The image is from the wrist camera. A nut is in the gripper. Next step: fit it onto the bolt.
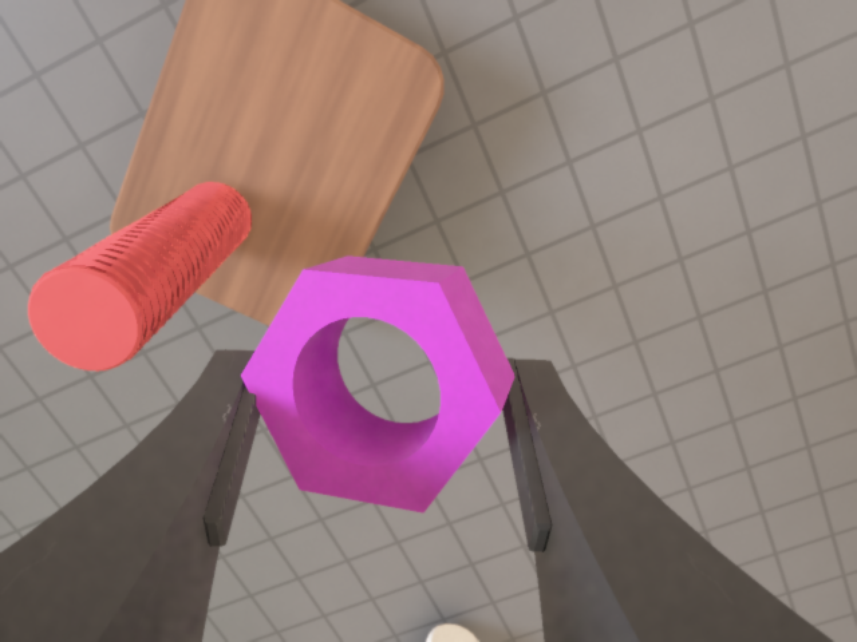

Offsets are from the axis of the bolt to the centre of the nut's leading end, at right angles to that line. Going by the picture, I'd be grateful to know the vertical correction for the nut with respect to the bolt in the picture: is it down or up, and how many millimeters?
Up, 2.5 mm
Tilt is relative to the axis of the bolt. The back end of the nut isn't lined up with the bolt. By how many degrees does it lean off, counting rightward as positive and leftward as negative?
-14°
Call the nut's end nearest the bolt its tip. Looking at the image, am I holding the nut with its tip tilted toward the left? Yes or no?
No
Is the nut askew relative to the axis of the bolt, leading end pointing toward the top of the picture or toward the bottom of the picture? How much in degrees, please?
down, 10°
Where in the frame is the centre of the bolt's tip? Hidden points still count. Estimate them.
[83, 322]
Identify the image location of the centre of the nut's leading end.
[399, 360]
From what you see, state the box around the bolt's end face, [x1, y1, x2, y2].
[29, 271, 137, 369]
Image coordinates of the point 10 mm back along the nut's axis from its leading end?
[374, 383]
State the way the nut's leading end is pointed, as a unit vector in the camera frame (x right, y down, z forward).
[0.25, -0.19, 0.95]
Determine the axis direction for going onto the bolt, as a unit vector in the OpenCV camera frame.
[0.01, -0.38, 0.93]
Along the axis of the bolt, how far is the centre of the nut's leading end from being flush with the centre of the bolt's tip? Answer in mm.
6.5 mm
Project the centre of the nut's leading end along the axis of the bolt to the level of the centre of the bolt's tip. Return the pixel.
[401, 339]
